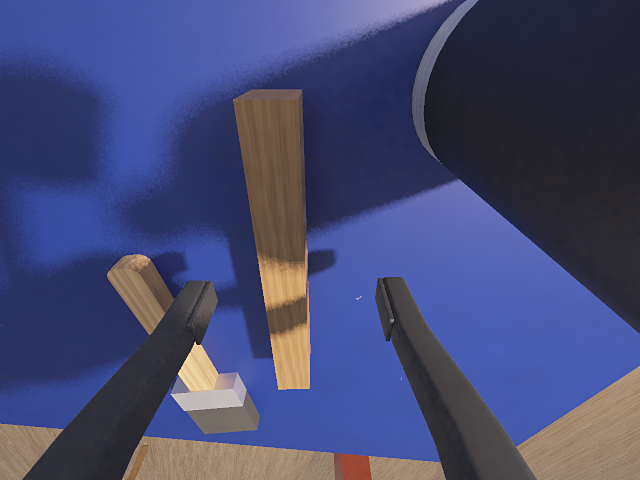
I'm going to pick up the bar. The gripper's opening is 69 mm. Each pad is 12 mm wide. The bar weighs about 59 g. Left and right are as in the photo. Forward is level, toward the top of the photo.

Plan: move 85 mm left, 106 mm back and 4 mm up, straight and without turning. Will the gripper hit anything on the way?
No.
